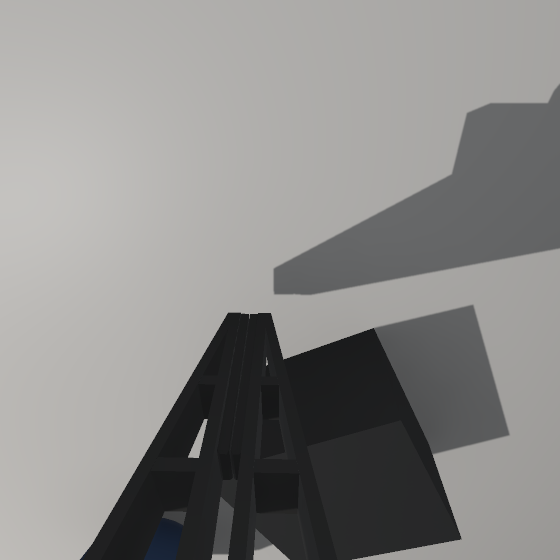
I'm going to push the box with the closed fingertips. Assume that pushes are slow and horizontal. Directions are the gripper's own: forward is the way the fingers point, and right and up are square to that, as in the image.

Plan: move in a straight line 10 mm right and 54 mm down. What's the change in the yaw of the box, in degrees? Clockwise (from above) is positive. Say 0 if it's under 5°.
-13

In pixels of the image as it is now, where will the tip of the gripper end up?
[285, 443]
